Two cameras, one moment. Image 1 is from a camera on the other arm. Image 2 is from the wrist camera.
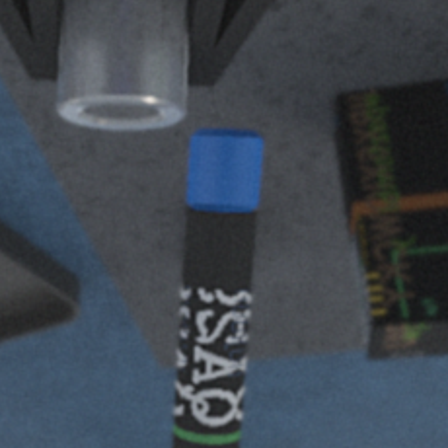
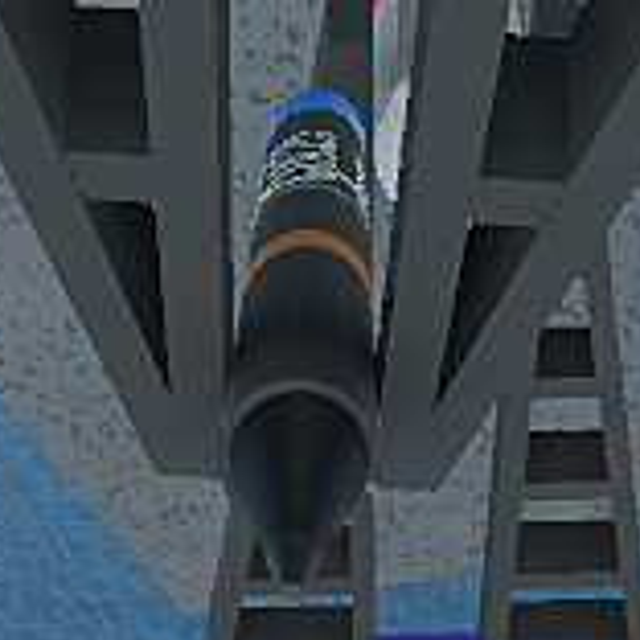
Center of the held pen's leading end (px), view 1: [227, 130]
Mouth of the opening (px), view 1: [121, 115]
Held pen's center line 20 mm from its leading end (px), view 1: [216, 282]
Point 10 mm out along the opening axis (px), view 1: [118, 193]
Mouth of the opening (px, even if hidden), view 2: [455, 147]
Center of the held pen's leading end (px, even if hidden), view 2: [316, 139]
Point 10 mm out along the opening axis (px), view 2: [459, 189]
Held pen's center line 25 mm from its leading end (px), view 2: [313, 200]
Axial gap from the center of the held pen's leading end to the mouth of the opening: 0.1 cm
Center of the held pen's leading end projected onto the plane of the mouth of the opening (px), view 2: [316, 135]
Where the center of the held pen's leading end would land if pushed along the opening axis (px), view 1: [227, 121]
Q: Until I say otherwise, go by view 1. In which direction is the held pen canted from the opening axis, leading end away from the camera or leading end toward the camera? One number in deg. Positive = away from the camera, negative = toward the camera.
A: -10.3
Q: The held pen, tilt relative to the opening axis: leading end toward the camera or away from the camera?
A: Toward
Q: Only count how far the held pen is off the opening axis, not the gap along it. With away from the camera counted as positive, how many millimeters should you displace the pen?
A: -2 mm
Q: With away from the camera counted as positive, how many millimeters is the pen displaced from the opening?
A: 2 mm
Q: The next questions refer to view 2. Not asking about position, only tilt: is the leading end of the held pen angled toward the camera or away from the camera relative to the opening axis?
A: Away
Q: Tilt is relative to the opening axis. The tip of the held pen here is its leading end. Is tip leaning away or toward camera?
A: away
